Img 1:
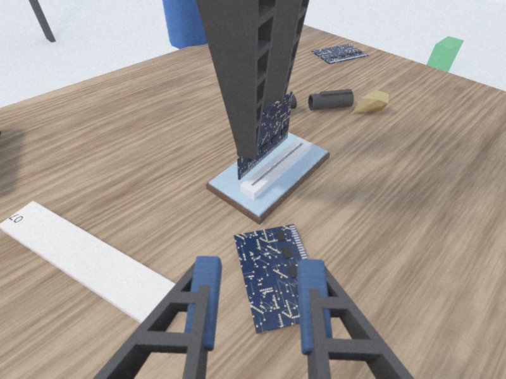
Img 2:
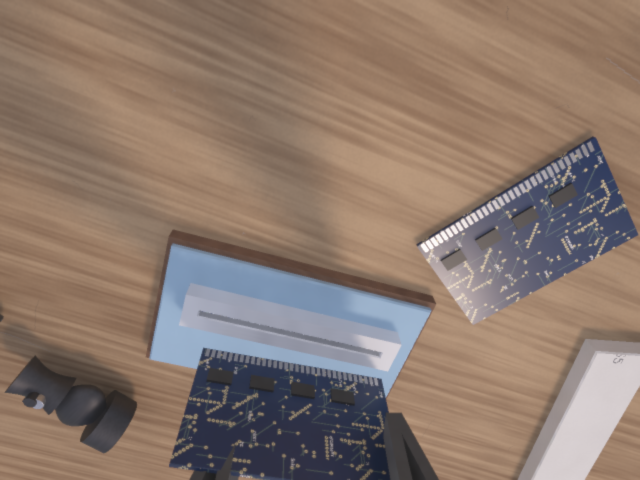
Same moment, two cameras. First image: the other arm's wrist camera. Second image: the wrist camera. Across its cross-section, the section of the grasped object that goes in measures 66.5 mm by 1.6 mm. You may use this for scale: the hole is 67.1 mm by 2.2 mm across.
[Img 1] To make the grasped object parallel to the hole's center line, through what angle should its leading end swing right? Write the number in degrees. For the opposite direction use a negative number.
0
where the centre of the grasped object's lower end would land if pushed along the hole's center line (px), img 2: (294, 361)

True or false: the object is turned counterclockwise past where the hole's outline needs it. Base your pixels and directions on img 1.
True

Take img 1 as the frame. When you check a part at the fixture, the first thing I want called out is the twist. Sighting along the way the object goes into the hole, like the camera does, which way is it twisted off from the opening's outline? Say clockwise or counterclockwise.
counterclockwise

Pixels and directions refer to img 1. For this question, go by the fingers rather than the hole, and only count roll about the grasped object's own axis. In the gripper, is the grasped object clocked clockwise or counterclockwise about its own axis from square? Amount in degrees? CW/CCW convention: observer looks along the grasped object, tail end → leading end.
15° clockwise
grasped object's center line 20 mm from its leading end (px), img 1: (265, 137)
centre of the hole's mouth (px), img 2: (292, 335)
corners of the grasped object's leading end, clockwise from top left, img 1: (238, 178), (285, 138), (286, 138), (240, 179)

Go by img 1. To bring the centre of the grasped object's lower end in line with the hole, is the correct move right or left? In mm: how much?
12 mm right
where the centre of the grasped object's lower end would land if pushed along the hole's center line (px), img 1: (264, 158)

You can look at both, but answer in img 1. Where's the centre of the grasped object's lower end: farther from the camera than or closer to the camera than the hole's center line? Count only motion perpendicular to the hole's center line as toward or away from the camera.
farther

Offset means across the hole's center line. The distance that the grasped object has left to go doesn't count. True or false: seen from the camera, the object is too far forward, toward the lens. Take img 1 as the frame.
False
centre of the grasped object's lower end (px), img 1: (264, 157)
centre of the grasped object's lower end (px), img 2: (294, 364)
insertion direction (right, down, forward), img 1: [-0.01, 0.69, 0.73]
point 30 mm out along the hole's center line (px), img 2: (290, 402)
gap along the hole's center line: 2 mm
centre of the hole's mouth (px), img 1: (278, 162)
